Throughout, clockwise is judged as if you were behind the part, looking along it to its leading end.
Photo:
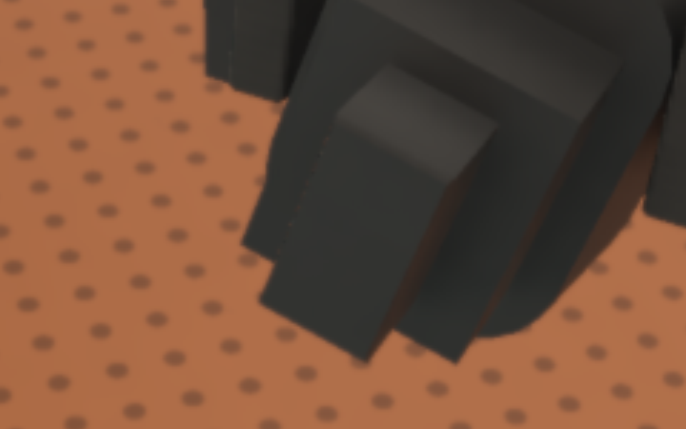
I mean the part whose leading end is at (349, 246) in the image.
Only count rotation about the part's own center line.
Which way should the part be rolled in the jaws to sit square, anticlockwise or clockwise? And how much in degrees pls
Clockwise, 13°
